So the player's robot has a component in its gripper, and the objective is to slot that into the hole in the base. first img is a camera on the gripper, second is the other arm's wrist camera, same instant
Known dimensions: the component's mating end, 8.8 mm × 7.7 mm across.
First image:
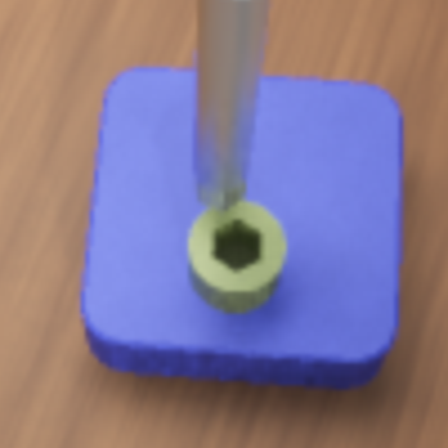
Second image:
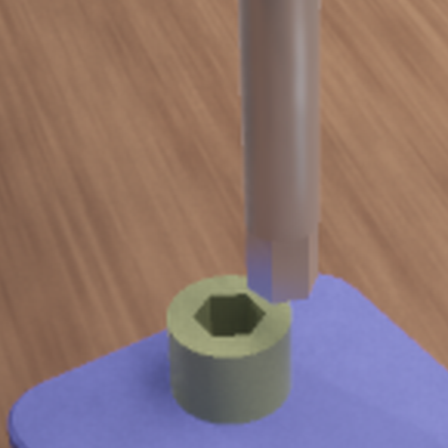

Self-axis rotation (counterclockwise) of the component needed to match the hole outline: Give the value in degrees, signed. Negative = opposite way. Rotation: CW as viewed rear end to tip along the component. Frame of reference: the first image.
-10
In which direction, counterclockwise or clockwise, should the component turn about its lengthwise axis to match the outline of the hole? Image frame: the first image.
clockwise
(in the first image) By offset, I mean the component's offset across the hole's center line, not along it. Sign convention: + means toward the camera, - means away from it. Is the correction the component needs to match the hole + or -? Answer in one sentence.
The correction is +.
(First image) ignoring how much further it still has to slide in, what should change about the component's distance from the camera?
make it closer
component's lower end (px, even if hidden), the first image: (219, 187)
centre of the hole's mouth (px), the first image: (237, 245)
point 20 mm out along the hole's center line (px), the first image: (242, 200)
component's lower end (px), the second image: (282, 285)
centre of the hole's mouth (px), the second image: (229, 315)
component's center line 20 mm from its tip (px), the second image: (280, 148)
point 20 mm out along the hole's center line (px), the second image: (225, 186)
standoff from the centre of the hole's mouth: 8 mm
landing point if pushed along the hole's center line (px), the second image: (282, 333)
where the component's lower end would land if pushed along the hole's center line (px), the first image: (218, 205)
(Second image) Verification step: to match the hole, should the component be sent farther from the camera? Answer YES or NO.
YES
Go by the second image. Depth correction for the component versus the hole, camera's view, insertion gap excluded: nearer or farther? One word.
farther
